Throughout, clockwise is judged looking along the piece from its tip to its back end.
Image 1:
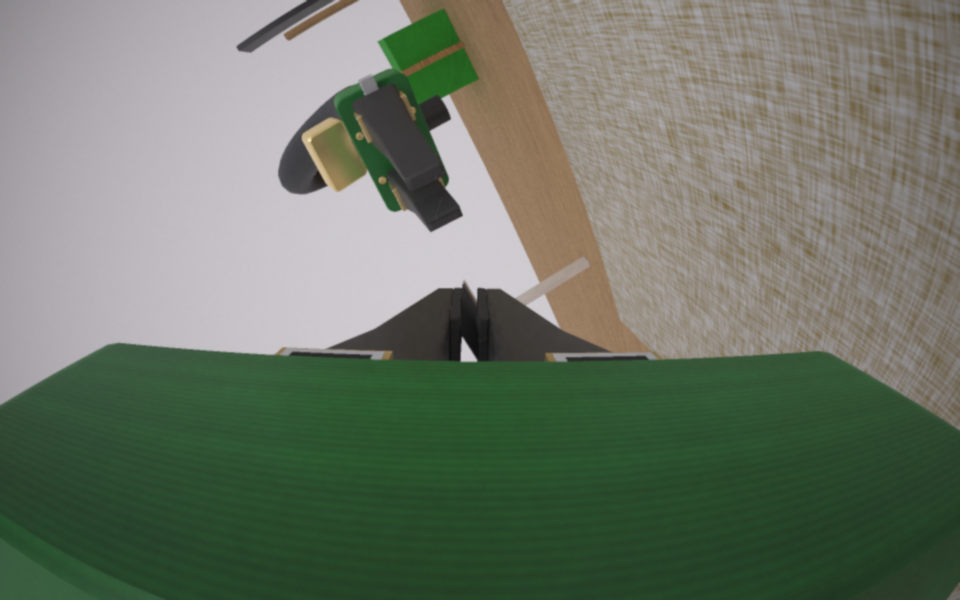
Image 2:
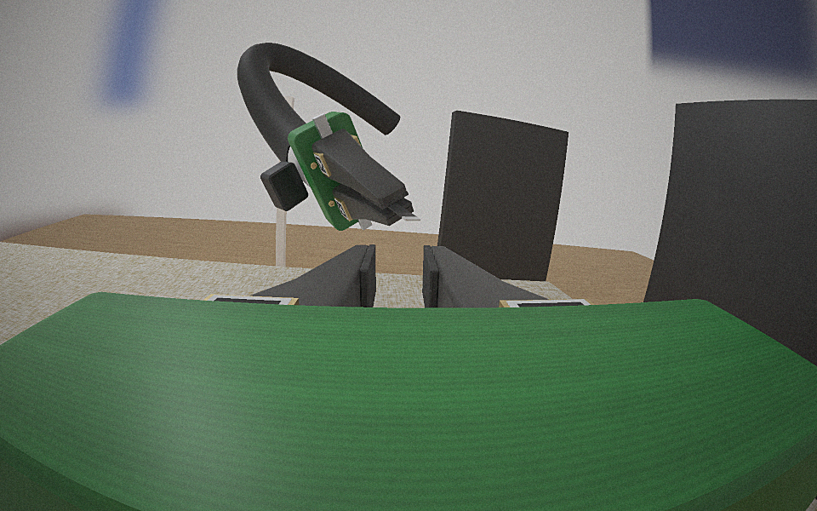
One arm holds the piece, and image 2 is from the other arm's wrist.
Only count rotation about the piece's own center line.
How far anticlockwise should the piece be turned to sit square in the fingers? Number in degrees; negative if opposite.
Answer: +31
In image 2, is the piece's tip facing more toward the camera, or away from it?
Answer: toward
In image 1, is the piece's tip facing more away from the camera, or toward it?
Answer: away
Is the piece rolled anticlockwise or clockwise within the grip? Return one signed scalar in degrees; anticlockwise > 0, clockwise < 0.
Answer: -31
